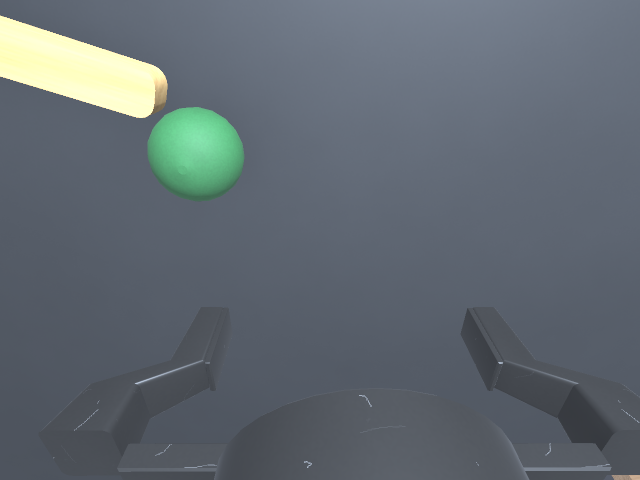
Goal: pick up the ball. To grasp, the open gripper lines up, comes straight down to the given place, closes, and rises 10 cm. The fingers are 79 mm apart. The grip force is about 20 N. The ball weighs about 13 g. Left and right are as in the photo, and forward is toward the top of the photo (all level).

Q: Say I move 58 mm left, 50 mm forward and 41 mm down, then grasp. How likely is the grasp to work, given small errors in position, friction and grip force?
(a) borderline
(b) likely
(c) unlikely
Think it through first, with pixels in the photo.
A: Open fingertips: [82, 141] and [294, 142]
Their height above the table: 20 mm
Way in: clear.
The fingers overlap it by 15 mm from their tips.
Width at the pads: 33 mm
Once gripped, the pads press on it about 10° from head-on.
Weight: about 13 g
Center of mass: [197, 155], 6 mm horizontally from the middle of where it's gripped
The pads can hold that.
Answer: b

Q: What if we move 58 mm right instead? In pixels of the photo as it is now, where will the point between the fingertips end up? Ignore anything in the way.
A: [518, 320]

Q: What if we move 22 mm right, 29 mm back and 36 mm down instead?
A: [386, 313]

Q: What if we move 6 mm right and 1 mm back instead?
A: [363, 323]
